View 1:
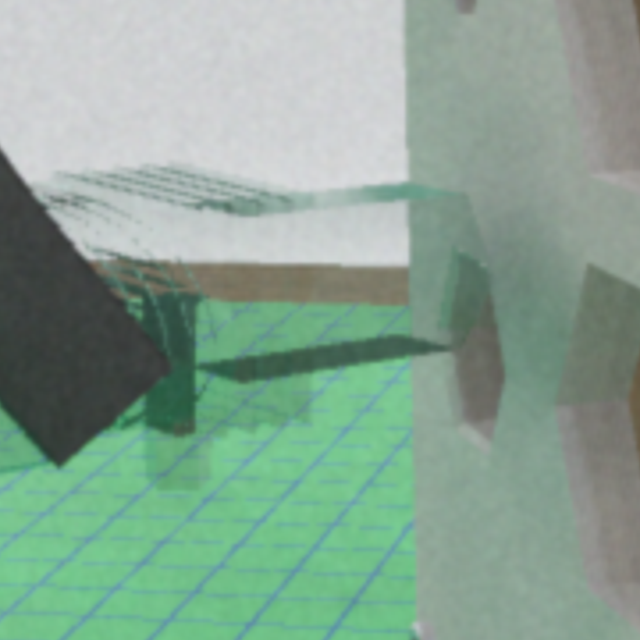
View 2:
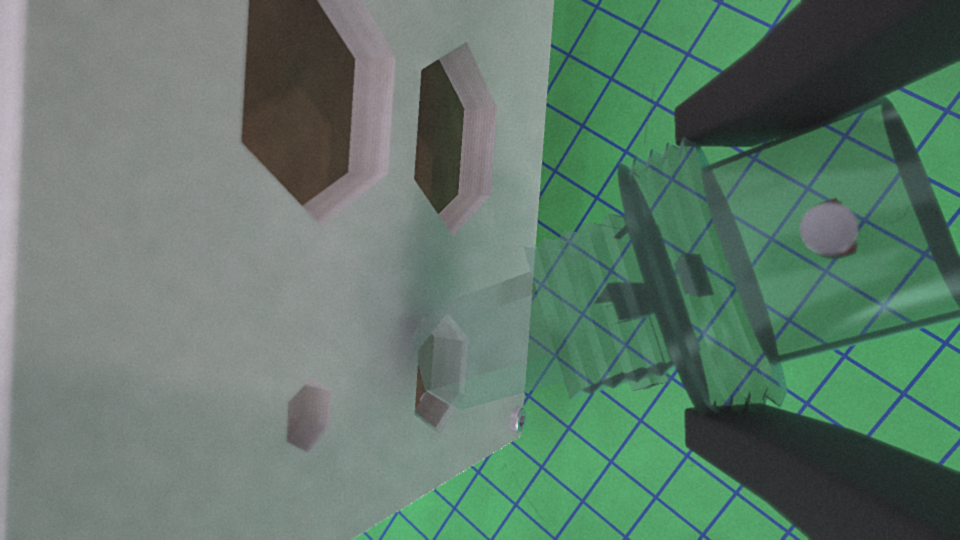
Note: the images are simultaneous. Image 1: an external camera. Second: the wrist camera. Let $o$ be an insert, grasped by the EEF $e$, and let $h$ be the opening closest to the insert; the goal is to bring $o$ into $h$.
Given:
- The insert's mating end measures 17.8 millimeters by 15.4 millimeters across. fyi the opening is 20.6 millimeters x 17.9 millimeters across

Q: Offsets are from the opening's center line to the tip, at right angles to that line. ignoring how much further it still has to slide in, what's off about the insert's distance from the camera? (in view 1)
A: it's too close

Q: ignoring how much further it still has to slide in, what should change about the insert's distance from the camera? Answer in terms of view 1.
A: make it farther

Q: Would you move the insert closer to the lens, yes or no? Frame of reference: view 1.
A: No

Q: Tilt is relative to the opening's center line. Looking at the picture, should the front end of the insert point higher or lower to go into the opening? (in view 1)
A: lower

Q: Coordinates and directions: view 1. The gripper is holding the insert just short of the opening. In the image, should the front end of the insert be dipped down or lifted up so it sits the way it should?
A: down

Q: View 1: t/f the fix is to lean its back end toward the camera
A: false

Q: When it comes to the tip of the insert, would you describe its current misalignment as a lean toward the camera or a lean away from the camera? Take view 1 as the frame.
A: Away

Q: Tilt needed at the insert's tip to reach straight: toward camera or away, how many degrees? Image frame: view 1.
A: Toward, 23°

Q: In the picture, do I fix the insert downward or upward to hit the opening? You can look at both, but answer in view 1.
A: Fix it downward in the picture.
